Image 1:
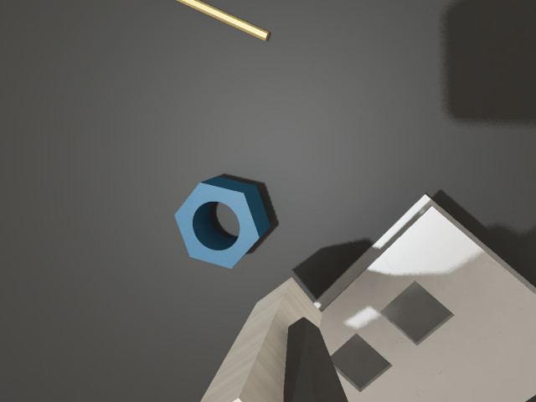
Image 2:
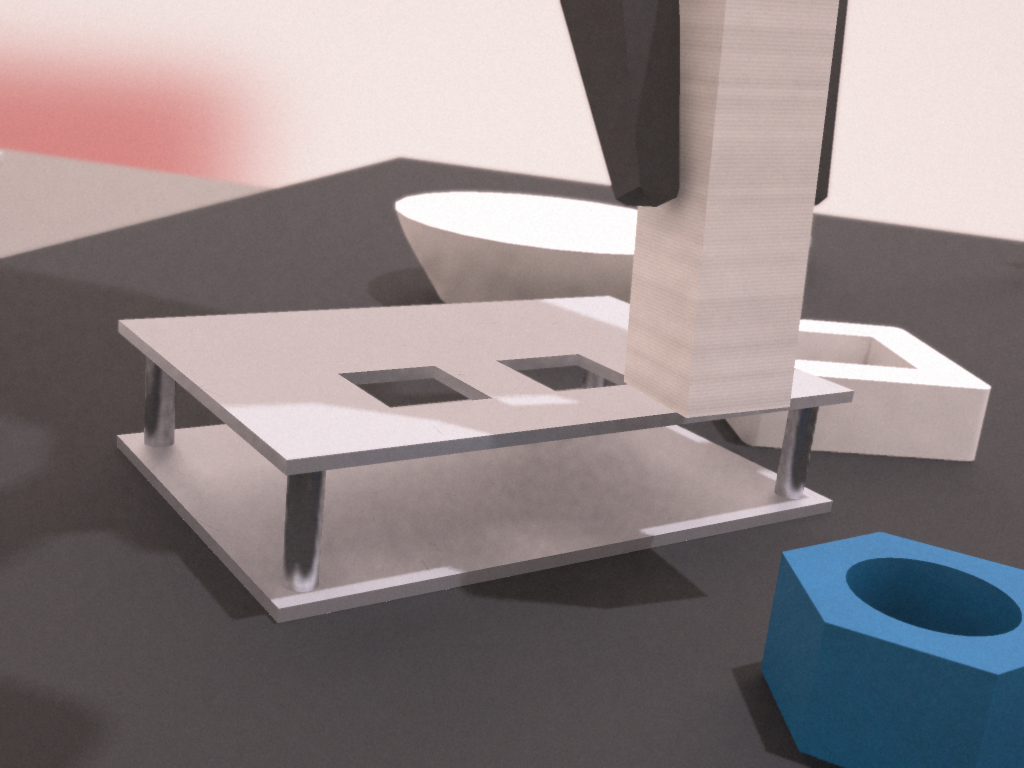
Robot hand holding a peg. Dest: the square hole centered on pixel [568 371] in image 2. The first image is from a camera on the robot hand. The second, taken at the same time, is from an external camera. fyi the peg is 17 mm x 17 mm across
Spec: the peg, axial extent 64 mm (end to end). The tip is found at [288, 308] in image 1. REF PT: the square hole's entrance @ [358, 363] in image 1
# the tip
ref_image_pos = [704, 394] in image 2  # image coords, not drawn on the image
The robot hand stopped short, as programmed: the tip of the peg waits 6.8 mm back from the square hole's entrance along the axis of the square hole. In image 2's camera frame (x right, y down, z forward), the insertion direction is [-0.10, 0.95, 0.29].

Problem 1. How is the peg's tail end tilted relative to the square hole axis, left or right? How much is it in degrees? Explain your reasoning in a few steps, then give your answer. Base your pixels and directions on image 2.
Tip at [704, 394]
50 mm back along its center line: [741, 29]
If it were straight, that would be at [761, 31]
The difference has a component of 20.8 px left
At about 7.73 px/mm, that's 20.8 / 7.73 = 2.7 mm
Its tail end leans asin(2.7 / 50) = 3° that way, so its tip points right
So: Left, 3°
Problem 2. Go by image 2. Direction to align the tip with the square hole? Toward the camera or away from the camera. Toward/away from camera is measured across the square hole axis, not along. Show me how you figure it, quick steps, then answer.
Image 2: tip at [704, 394], square hole at [568, 371]
Image 1: tip at [288, 308], square hole at [358, 363]
Let g be the gap along the axis, d the offset away from image 2's camera, and s the offset to the right in image 2
s ≈ 21.2 mm
In image 2 it looks -0.8 mm out along the axis: 0.96 g + 0.27 d - 0.01 s = -0.8
In image 1 it looks -14.0 mm out along the axis: 0.56 g + 0.81 d + 0.16 s = -14.0
Solving: g = 6.7 mm, d = -26.1 mm
So: Away
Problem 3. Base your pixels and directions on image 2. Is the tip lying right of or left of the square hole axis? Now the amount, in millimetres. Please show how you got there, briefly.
Tip at [704, 394], square hole at [568, 371]
Gap along the axis ≈ 6.8 mm
Pushed straight in, it lands at [697, 439]
Its miss has a component of 137.0 px right
Scale that way ≈ 6.47 px/mm
Offset = 137.0 / 6.47 = 21.2 mm
So: Right, 21.2 mm
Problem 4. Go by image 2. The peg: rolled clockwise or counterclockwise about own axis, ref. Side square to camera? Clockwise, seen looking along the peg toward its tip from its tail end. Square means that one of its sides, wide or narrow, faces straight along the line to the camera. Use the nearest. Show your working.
Across its tip, its midline runs from [653, 399] to [754, 389]
Square to the camera, that would run from [645, 388] to [765, 400]
So it's rolled about 35° counterclockwise
So: Counterclockwise
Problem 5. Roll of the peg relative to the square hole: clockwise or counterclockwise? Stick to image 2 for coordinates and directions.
Clockwise
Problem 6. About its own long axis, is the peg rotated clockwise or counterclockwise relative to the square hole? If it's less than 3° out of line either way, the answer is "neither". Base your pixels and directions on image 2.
Clockwise
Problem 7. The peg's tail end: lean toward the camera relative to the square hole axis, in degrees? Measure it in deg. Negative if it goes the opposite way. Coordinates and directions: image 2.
1
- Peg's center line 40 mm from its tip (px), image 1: [263, 376]
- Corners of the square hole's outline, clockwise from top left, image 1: [325, 360], [356, 332], [392, 365], [360, 392]
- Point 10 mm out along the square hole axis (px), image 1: [356, 380]
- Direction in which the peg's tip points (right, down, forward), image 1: [0.22, -0.19, 0.96]
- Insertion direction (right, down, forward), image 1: [0.27, -0.20, 0.94]
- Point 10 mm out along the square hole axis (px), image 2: [575, 313]
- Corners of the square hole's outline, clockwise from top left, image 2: [496, 360], [578, 354], [641, 383], [556, 391]
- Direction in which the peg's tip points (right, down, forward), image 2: [-0.05, 0.95, 0.29]
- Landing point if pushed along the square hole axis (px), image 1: [292, 299]
